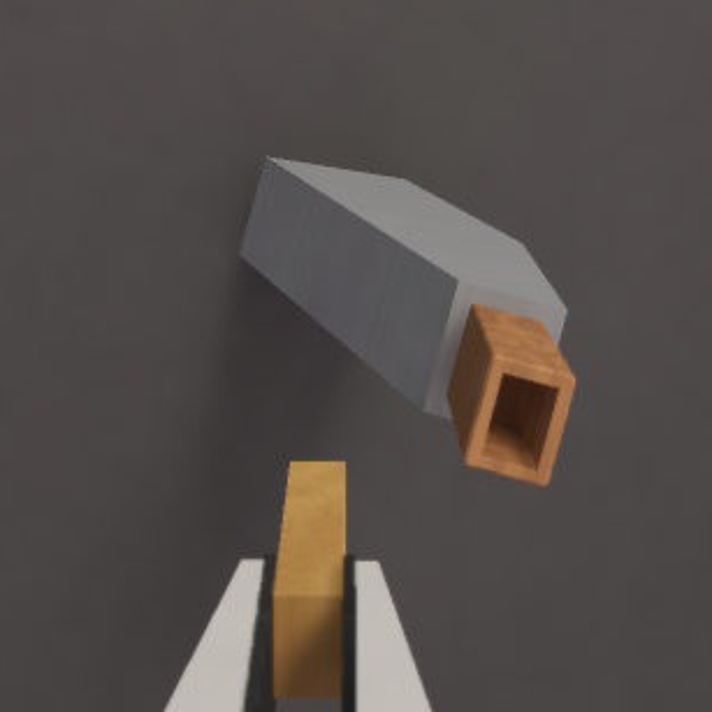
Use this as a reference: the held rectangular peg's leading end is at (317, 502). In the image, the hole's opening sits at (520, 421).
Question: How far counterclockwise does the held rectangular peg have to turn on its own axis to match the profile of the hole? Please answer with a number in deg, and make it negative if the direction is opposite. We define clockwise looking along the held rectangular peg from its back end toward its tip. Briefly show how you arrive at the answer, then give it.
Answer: Across its tip, its midline runs from (290, 502) to (345, 502)
Matched to the hole, that would run from (291, 495) to (344, 510)
So it's rolled about 16° counterclockwise
=> -16
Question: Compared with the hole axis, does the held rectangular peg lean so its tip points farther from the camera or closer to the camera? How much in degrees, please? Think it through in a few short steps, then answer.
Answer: If it were straight, the held rectangular peg would be seen about 26° from end-on
It's seen about 27° from end-on
Its back end leans 27 - 26 = 1° farther from the camera, so its tip points closer to the camera
=> closer, 1 deg
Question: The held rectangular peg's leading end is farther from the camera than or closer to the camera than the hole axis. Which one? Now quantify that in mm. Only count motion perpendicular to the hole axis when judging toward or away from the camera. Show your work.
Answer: Tip at (317, 502), hole at (520, 421)
Gap along the axis ≈ 2.3 mm
Pushed straight in, it lands at (318, 494)
Its miss has a component of 35.7 px farther from the camera
Scale that way ≈ 7.84 px/mm
Offset = 35.7 / 7.84 = 4.6 mm
=> farther, 4.6 mm
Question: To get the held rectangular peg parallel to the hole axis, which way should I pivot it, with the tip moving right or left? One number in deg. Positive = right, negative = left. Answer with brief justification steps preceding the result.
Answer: Tip at (317, 502)
20 mm back along its center line: (311, 597)
If it were straight, that would be at (315, 591)
The difference has a component of 4.7 px left
At about 9.24 px/mm, that's 4.7 / 9.24 = 0.5 mm
Its back end leans asin(0.5 / 20) = 1° that way, so its tip points right
=> -1
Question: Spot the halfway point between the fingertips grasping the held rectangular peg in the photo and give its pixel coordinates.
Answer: (310, 619)
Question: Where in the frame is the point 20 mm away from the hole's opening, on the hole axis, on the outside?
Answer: (550, 495)
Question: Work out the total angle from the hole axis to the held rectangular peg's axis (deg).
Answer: 2 deg
